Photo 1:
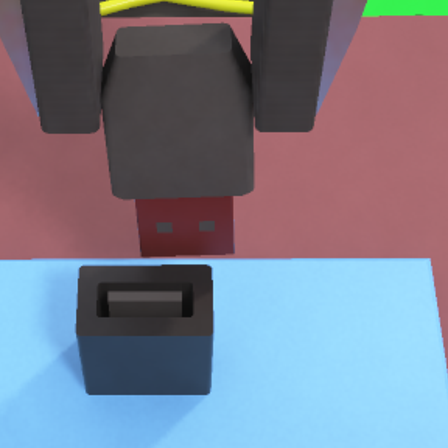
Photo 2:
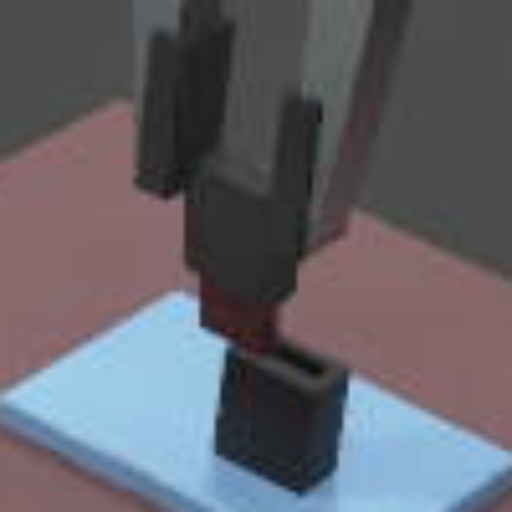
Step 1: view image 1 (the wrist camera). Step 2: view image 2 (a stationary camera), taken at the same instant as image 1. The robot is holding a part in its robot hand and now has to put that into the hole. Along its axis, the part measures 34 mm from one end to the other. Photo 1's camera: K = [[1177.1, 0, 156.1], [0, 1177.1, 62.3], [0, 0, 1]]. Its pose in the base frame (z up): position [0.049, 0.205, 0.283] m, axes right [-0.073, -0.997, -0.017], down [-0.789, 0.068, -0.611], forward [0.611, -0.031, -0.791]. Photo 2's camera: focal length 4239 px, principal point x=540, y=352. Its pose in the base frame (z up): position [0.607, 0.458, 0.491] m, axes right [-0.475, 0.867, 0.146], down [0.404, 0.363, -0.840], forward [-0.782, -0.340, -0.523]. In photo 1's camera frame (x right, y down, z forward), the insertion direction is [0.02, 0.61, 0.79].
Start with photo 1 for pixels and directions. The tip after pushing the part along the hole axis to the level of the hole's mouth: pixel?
x=187, y=258
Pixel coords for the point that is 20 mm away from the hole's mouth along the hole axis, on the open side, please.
x=140, y=221
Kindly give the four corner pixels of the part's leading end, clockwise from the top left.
x=141, y=232, x=233, y=229, x=234, y=255, x=140, y=258
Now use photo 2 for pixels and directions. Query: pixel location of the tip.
x=239, y=336
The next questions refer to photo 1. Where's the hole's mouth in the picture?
x=145, y=299
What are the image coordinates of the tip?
x=187, y=243
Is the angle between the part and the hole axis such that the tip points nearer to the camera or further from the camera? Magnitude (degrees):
nearer, 13°
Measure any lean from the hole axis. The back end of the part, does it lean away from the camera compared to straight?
Yes
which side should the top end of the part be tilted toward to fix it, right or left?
right
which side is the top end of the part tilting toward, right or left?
left
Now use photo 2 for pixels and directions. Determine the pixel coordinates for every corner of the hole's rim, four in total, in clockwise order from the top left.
x=246, y=348, x=265, y=336, x=330, y=368, x=311, y=380
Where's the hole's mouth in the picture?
x=288, y=358
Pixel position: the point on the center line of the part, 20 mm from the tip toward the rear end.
x=241, y=239
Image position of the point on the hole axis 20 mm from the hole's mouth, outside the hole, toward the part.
x=303, y=247
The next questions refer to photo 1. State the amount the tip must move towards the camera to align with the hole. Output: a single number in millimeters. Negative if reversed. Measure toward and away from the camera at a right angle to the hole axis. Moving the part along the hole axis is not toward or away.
5.8
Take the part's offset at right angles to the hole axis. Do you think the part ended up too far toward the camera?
No
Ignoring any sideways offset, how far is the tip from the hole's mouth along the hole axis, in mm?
4.1 mm
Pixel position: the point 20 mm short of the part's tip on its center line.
x=179, y=130
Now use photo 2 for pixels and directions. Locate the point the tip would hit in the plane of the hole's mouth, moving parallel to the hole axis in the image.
x=236, y=358
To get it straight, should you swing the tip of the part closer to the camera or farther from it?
closer
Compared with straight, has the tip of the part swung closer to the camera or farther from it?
farther
